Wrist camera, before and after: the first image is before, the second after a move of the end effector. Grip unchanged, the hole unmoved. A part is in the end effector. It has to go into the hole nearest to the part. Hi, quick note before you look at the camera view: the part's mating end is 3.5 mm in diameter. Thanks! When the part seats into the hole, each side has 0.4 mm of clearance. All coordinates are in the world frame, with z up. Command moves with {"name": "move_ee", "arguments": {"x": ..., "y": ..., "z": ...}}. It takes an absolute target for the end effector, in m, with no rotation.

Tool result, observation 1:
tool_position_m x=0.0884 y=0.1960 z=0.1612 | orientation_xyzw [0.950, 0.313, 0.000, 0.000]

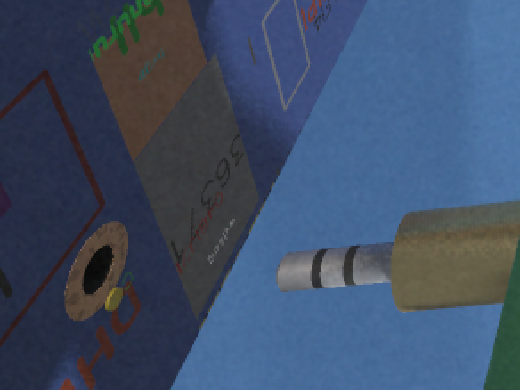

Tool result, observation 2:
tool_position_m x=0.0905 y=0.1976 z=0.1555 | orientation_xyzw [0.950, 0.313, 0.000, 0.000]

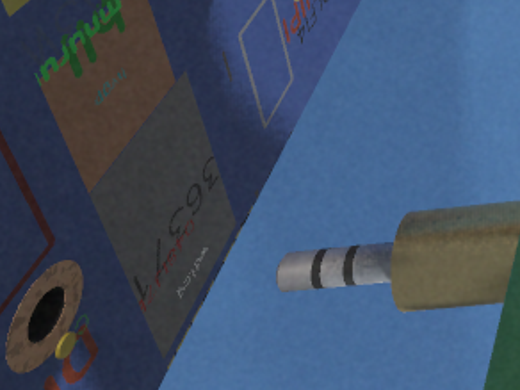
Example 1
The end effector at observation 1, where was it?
x=0.0884 y=0.1960 z=0.1612

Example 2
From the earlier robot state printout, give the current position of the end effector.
x=0.0905 y=0.1976 z=0.1555

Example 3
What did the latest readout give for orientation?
[0.950, 0.313, 0.000, 0.000]
